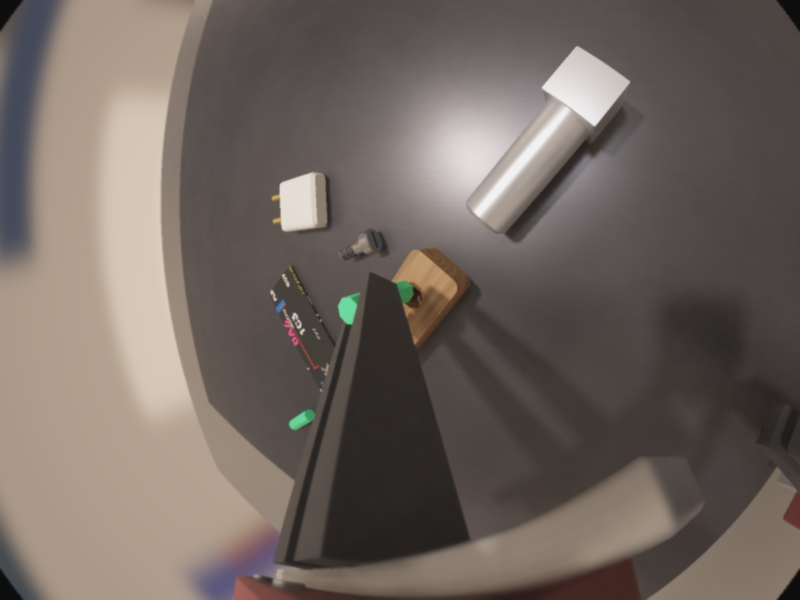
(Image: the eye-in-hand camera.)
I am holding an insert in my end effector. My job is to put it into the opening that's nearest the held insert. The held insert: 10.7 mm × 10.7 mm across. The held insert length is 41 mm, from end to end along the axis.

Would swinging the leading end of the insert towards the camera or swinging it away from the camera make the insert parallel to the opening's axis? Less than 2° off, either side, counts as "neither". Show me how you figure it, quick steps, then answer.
Leading end at (403, 291)
30 mm back along its center line: (365, 304)
If it were straight, that would be at (366, 304)
The difference has a component of 1.2 px away from the camera
At about 1.78 px/mm, that's 1.2 / 1.78 = 0.7 mm
Its rear end leans asin(0.7 / 30) = 1° that way, so its leading end points towards the camera
Final answer: neither
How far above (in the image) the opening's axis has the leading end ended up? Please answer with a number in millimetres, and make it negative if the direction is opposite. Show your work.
Leading end at (403, 291), opening at (412, 297)
Gap along the axis ≈ 5.4 mm
Pushed straight in, it lands at (409, 289)
Its miss has a component of 9.2 px up in the image
Scale that way ≈ 1.94 px/mm
Offset = 9.2 / 1.94 = 4.7 mm
Final answer: 4.7
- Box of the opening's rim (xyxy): [402, 286, 422, 308]
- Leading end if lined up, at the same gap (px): (406, 299)
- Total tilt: 1°
